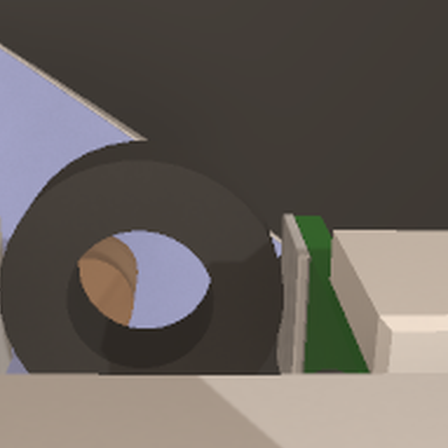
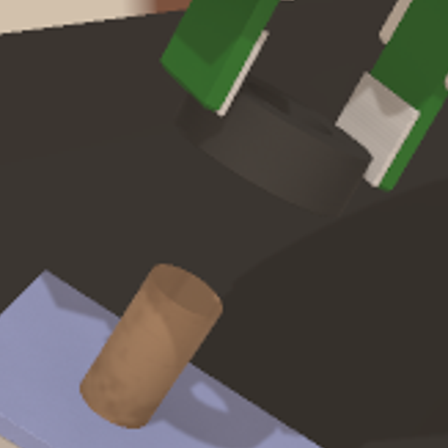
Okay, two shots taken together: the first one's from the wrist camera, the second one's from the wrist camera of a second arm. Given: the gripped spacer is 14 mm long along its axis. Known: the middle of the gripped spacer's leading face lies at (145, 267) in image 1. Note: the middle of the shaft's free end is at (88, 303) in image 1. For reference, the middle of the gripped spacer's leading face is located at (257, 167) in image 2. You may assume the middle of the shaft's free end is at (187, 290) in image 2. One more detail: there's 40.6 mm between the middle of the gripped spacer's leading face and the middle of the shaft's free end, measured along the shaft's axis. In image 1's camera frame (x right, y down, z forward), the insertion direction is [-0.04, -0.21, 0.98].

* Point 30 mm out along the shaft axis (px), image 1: (73, 343)
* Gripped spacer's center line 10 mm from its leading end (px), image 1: (141, 292)
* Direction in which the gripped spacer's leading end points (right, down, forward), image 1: [0.00, -0.37, 0.93]
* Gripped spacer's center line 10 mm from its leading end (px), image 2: (281, 124)
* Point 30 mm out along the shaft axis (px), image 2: (254, 186)
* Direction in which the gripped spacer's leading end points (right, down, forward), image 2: [-0.51, 0.81, 0.28]
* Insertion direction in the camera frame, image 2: [-0.56, 0.72, 0.42]
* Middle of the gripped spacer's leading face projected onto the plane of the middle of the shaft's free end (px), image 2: (160, 317)
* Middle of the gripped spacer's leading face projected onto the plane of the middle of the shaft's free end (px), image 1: (148, 230)

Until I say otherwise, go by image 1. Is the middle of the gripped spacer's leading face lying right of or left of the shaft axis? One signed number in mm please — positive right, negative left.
12.4

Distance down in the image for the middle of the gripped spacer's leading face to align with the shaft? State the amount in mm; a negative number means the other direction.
14.8

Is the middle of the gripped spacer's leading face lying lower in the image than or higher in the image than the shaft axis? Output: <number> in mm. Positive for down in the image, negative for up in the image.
-14.8

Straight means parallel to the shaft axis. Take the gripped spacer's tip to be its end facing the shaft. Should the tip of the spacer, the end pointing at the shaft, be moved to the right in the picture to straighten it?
No

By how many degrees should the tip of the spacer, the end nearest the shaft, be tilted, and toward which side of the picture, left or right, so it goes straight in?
2° to the left

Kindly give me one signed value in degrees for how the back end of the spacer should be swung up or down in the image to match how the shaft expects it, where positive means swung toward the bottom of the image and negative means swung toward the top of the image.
-9°

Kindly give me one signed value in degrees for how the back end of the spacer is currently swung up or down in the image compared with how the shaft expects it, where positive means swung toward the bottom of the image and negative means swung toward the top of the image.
+9°
